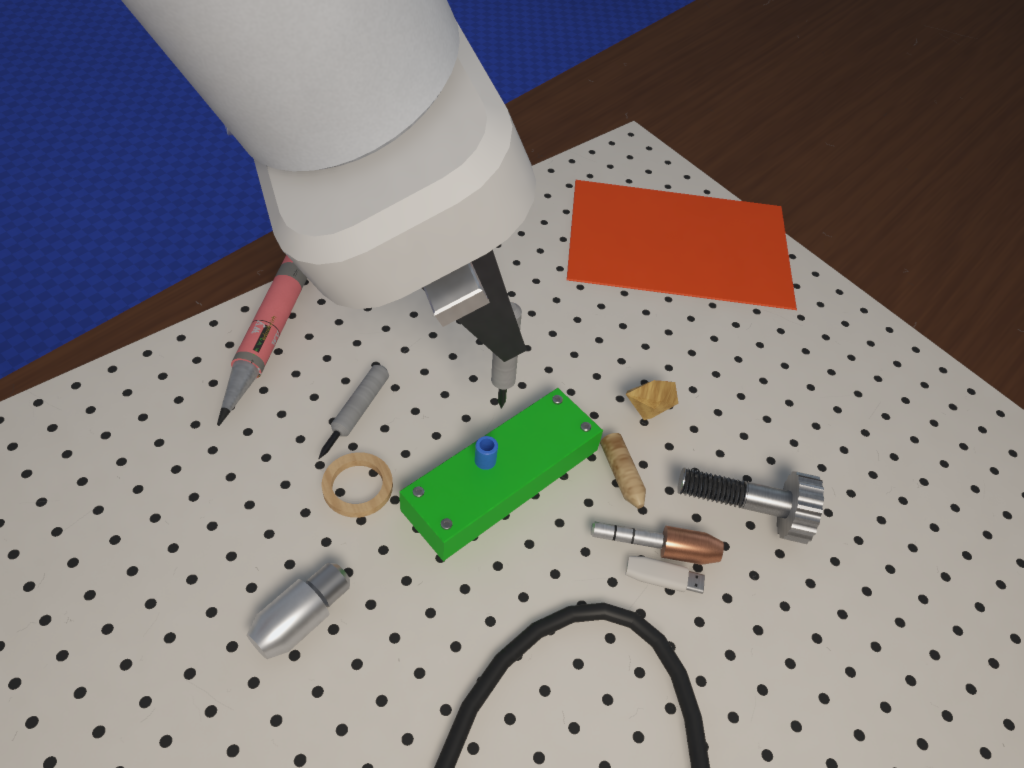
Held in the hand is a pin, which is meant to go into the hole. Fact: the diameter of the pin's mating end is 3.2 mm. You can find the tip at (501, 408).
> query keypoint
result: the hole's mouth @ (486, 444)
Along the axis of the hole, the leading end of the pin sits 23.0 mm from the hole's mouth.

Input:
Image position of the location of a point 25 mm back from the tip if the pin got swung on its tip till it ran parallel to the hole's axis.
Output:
(506, 367)

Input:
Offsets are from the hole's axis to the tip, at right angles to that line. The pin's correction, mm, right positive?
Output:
-4.1 mm

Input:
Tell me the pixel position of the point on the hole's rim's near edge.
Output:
(486, 451)

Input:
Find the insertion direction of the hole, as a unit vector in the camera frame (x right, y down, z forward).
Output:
[-0.08, 0.61, 0.78]

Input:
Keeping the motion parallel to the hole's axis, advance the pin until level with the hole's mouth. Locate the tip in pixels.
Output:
(497, 441)

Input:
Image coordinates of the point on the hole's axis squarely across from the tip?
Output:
(490, 411)

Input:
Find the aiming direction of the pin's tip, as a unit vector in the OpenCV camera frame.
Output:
[-0.06, 0.64, 0.77]

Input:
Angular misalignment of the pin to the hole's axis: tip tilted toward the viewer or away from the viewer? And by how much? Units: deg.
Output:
Toward, 2°

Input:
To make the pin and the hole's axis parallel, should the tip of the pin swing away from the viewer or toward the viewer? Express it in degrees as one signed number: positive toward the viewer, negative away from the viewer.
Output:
-2

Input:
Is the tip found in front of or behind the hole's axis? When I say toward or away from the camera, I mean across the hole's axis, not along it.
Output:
Behind

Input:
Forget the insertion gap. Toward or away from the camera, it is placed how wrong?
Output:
Too far away from the camera

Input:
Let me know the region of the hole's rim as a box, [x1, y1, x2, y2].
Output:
[479, 438, 494, 451]

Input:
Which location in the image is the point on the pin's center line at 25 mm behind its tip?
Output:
(504, 366)

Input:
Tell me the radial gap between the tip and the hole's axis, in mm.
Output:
4.6 mm
